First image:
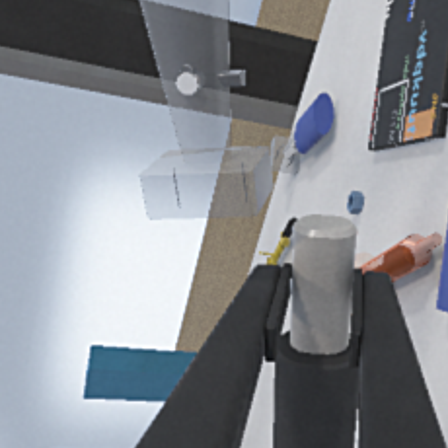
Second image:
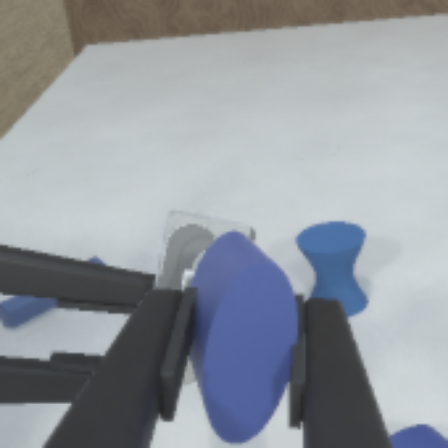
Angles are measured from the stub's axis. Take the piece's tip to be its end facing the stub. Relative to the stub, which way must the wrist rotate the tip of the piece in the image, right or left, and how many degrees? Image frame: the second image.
Right, 5 degrees
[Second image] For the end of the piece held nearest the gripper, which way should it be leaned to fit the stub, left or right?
left
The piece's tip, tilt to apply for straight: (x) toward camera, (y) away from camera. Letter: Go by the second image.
x
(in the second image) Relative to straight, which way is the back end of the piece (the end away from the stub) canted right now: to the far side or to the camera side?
Camera side
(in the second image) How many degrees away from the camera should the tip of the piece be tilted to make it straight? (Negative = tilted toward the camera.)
-7°
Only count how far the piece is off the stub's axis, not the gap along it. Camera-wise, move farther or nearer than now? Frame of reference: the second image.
Farther
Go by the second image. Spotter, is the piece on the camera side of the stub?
Yes
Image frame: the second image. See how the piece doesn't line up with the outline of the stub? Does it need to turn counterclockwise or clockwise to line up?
counterclockwise
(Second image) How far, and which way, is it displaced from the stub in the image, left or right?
2.4 mm right
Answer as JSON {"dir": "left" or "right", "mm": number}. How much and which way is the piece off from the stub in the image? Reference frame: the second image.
{"dir": "right", "mm": 2.4}
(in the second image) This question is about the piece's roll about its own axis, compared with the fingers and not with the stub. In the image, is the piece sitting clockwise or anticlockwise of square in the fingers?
clockwise
